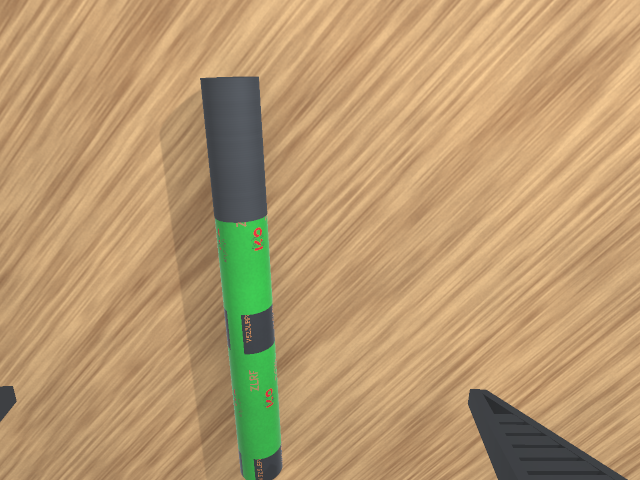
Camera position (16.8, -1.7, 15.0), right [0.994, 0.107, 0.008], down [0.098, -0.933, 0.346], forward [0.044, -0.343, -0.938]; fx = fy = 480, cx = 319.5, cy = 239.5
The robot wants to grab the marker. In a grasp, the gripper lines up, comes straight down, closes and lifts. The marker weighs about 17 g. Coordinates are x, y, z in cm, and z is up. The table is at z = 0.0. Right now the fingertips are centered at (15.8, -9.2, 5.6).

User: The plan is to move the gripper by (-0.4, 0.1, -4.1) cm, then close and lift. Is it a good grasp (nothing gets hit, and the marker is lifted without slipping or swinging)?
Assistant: No.

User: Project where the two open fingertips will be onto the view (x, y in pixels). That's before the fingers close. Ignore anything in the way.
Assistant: (79, 304) and (418, 307)
